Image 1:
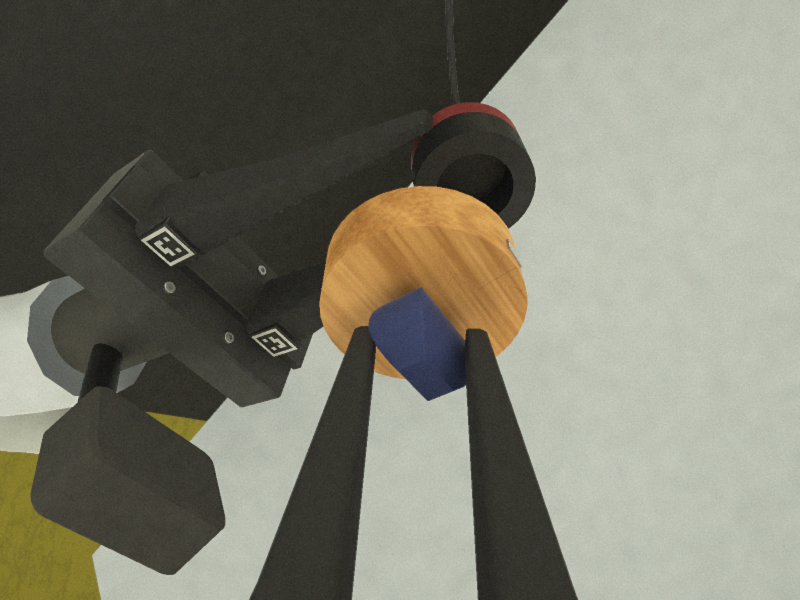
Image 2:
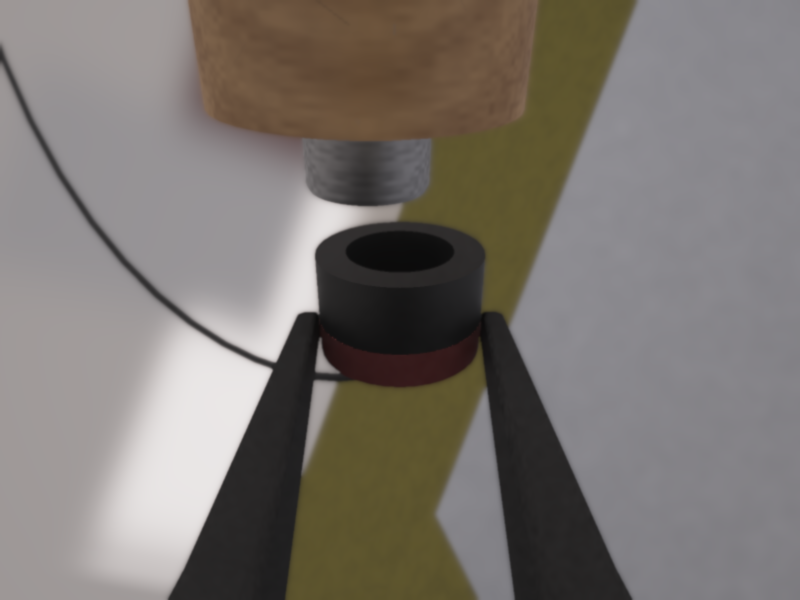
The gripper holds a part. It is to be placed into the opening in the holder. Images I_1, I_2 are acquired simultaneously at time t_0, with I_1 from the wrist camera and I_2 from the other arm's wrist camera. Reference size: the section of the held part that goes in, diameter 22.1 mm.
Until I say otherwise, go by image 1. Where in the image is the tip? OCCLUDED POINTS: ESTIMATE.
(419, 238)

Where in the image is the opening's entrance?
(474, 190)

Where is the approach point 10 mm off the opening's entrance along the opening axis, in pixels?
(479, 205)

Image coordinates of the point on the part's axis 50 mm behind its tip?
(425, 367)

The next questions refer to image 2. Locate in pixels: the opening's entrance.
(399, 249)

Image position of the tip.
(367, 186)

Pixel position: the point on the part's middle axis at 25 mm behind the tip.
(365, 31)

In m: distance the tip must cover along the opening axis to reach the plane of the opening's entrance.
0.020 m

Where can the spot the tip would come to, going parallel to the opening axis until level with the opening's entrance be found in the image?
(370, 285)

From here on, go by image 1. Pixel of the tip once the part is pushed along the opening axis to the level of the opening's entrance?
(416, 205)

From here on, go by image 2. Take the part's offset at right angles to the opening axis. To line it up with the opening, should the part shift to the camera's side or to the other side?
the other side

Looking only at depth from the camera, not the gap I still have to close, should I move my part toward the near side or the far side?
Toward the far side.

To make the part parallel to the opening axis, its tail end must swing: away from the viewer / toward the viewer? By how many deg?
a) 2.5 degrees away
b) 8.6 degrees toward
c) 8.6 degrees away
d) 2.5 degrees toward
a

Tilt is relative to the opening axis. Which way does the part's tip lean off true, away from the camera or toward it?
Away

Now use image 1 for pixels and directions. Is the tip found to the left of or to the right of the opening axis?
Left

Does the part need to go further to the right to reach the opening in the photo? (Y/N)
Y
